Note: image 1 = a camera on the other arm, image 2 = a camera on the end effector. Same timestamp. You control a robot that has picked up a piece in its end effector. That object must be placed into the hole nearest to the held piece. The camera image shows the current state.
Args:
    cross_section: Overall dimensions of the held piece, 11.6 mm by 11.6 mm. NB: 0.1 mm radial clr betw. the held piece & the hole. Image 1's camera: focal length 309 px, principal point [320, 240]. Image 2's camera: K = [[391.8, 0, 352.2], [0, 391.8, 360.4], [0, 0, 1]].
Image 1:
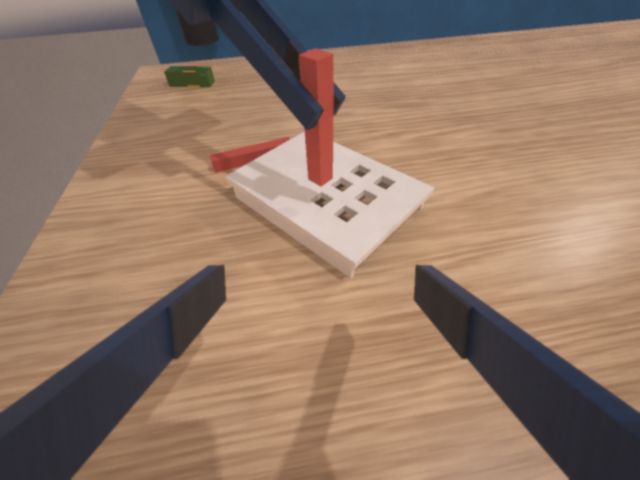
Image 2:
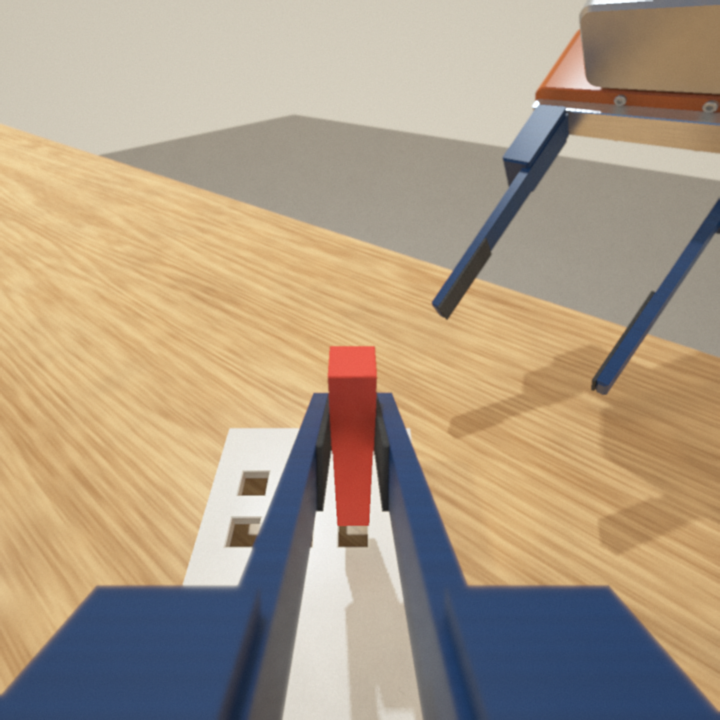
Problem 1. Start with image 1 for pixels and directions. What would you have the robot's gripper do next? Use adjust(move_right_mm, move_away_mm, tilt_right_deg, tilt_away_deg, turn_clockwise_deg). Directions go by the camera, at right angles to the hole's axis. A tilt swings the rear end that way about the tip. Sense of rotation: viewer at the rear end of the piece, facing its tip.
adjust(0.0, -0.1, 0, 0, 0)
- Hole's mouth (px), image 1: [321, 199]
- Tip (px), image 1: [320, 179]
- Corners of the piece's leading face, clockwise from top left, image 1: [307, 180], [320, 171], [333, 178], [321, 187]
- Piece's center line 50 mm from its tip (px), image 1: [317, 102]
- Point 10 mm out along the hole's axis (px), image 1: [320, 187]
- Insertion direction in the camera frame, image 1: [0.03, 0.67, 0.75]
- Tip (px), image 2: [353, 510]
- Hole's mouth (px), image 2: [353, 531]
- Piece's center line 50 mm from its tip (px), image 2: [352, 421]
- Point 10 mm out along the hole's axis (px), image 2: [353, 519]
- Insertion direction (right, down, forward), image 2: [0.00, 0.75, 0.66]
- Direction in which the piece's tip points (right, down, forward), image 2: [0.00, 0.75, 0.66]
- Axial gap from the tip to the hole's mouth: 16.5 mm
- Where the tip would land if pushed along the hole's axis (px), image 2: [353, 531]
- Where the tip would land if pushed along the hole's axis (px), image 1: [321, 198]
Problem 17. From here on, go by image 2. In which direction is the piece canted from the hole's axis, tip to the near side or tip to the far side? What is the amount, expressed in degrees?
0°
